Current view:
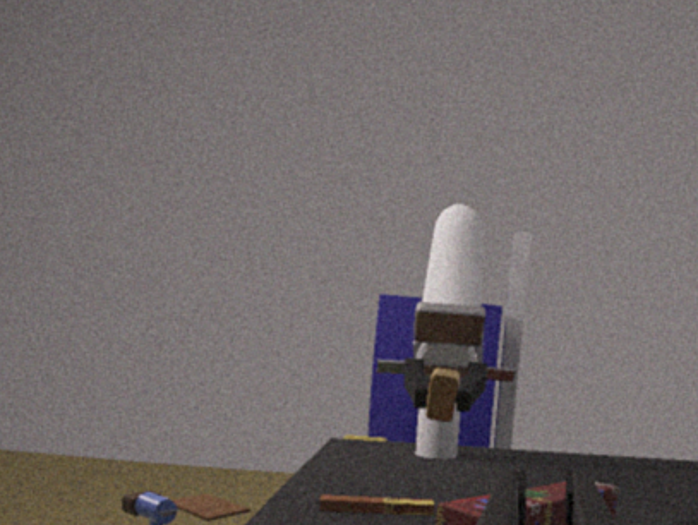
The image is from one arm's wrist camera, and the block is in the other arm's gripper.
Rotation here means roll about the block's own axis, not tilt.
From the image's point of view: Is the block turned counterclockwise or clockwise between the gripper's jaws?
Clockwise

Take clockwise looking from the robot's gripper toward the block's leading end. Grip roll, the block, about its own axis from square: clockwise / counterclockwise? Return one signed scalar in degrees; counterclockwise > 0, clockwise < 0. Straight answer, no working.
4.5
